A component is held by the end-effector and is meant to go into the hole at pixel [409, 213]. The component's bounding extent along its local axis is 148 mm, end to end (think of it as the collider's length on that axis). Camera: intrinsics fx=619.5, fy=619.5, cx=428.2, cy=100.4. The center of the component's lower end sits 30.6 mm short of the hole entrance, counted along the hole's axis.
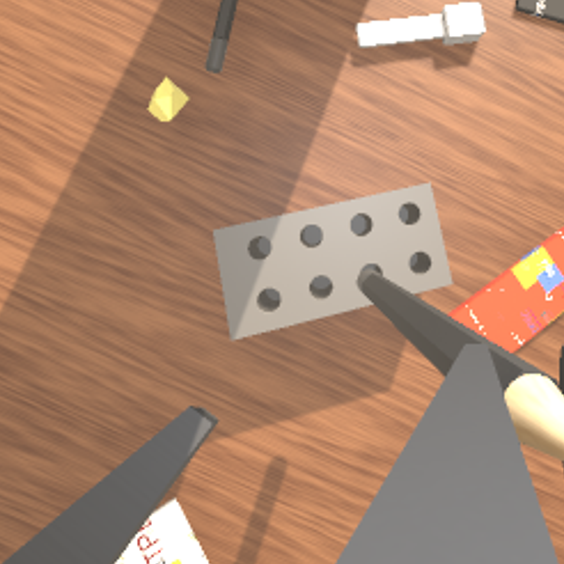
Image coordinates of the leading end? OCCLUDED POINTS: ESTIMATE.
[368, 281]

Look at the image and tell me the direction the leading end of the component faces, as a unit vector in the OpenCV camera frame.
[-0.21, 0.19, 0.96]

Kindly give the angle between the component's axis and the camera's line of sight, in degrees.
8.3

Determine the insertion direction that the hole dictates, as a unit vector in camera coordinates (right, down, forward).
[-0.16, 0.19, 0.97]

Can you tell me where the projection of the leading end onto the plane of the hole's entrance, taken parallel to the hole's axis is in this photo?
[362, 273]

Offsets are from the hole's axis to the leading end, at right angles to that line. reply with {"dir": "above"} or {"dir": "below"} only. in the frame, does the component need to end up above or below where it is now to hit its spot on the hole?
{"dir": "above"}

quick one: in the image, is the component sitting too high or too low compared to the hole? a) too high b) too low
b
